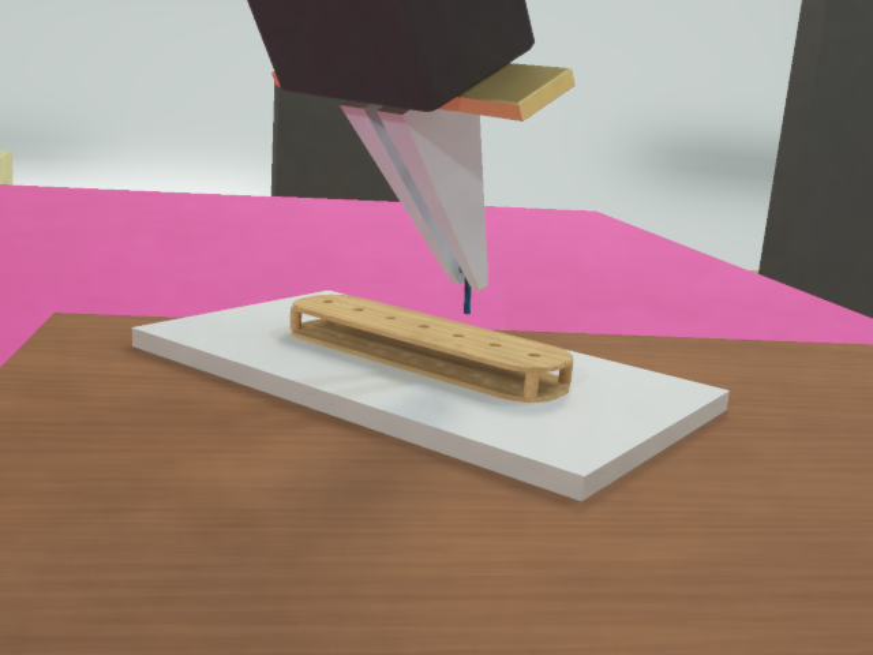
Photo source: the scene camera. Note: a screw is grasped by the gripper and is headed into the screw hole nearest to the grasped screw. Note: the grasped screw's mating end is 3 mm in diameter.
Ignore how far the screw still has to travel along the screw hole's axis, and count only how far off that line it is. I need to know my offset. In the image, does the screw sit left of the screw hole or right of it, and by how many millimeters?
Right of it, 2.6 mm
